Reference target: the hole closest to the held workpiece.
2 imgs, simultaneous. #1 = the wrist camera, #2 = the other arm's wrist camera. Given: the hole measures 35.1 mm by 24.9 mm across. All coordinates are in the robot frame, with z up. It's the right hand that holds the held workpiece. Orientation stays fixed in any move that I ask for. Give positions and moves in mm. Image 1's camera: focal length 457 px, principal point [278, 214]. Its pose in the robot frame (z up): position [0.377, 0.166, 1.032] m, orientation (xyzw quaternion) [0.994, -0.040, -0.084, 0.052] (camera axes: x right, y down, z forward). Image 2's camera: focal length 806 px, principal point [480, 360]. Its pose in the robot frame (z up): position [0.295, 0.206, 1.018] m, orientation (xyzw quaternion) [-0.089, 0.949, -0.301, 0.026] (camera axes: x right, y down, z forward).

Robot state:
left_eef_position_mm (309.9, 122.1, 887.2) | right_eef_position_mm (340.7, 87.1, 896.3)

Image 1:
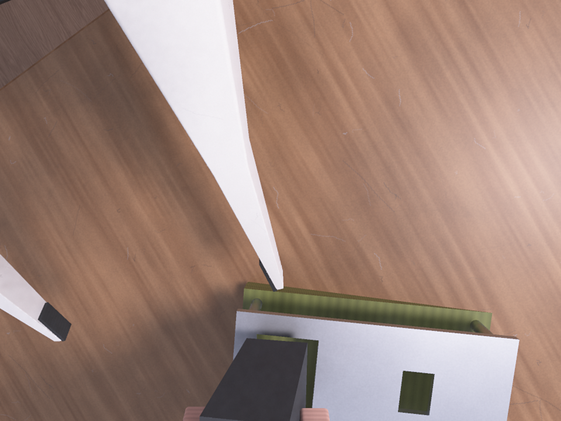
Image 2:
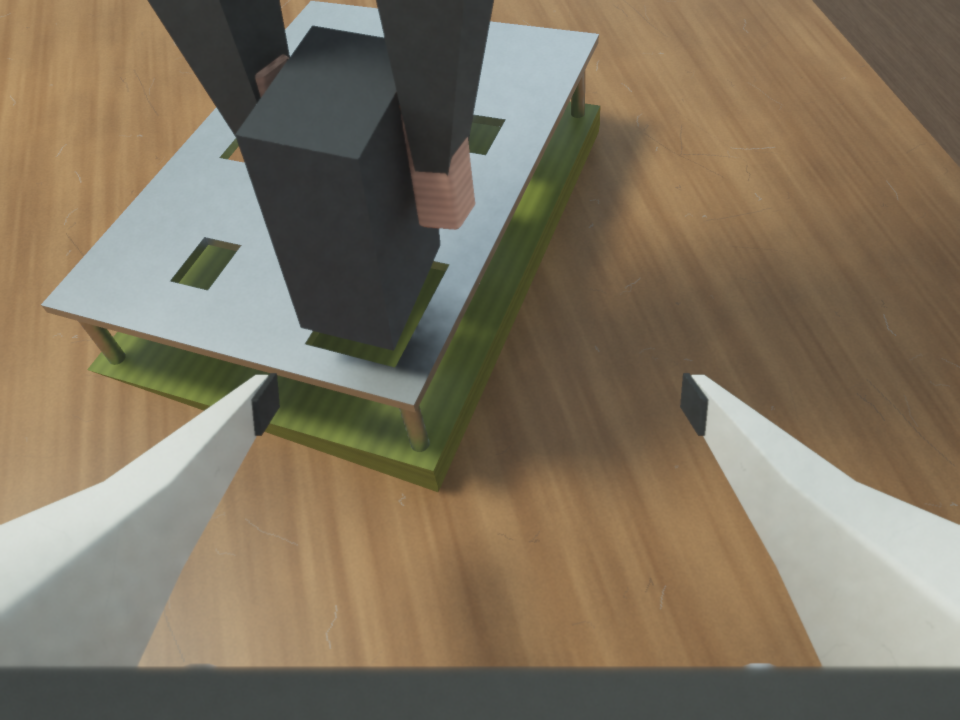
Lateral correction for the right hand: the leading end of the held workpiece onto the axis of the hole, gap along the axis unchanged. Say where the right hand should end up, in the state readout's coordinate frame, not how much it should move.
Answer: (342.8, 82.7, 896.0)
